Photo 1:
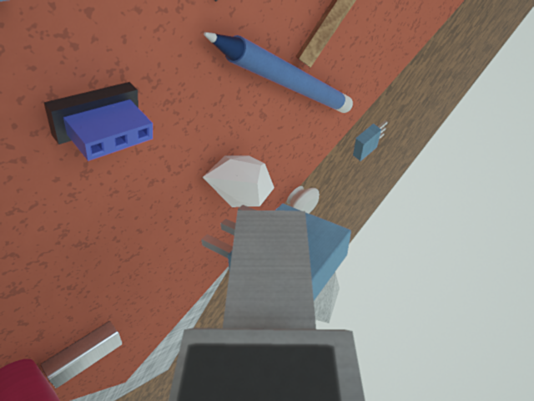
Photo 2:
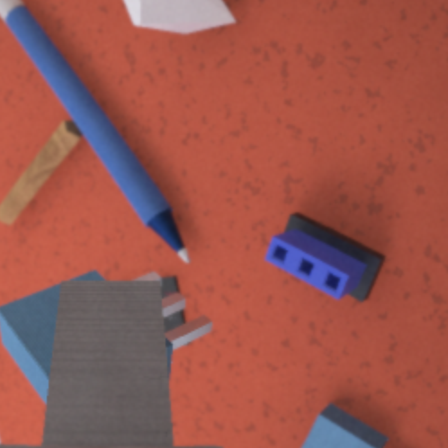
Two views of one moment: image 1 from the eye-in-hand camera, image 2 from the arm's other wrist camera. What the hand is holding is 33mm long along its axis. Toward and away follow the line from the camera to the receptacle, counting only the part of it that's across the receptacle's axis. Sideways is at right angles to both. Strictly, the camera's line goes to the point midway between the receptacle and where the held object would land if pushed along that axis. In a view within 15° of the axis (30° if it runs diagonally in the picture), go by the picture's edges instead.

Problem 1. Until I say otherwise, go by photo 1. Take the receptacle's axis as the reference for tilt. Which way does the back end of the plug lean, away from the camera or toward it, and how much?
Toward the camera, 8.9 degrees.
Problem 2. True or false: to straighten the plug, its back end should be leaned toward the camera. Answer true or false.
false
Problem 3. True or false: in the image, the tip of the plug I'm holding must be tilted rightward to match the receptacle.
True
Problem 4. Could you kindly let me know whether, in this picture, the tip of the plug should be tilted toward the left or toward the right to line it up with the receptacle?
The tip should be tilted toward the right.
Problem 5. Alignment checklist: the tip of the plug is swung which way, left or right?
left
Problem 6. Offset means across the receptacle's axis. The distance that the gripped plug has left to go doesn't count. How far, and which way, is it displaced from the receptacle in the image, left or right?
6 mm right
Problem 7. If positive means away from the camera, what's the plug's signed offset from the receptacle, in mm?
+2 mm
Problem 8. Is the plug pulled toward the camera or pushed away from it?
pushed
